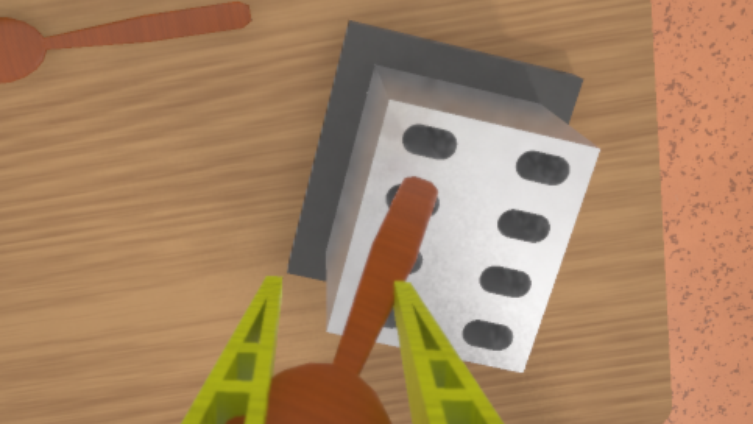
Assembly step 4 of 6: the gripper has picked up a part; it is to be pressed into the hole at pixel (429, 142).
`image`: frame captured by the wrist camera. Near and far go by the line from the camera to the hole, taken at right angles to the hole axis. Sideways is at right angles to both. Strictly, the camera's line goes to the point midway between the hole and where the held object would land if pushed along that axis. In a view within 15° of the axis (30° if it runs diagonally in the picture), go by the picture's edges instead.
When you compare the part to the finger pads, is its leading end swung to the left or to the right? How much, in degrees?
Right, 18°

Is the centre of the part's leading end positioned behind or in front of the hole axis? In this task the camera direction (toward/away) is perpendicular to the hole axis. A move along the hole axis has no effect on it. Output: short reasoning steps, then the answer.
Leading end at (422,181), hole at (429,142)
Gap along the axis ≈ 10.5 mm
Pushed straight in, it lands at (417,169)
Its miss has a component of 20.1 px away from the viewer
Scale that way ≈ 2.92 px/mm
Offset = 20.1 / 2.92 = 6.9 mm
Answer: Behind

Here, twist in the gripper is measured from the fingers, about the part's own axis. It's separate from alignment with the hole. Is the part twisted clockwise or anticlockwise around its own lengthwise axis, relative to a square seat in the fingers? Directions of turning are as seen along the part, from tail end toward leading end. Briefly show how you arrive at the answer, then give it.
Across its leading end, its midline runs from (411,178) to (432,185)
Square in the fingers, that would run from (411,180) to (433,183)
So it's rolled about 11° clockwise
Answer: Clockwise

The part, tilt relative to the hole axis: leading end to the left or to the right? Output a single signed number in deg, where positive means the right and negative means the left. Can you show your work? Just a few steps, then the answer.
Leading end at (422,181)
50 mm back along its center line: (387,267)
If it were straight, that would be at (456,265)
The difference has a component of 63.8 px to the left
At about 4.3 px/mm, that's 63.8 / 4.3 = 14.8 mm
Its tail end leans asin(14.8 / 50) = 17° that way, so its leading end points to the right
Answer: 17

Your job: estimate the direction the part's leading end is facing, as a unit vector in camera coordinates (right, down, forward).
[0.30, -0.23, 0.93]

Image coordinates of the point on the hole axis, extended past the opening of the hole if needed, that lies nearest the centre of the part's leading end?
(435,153)
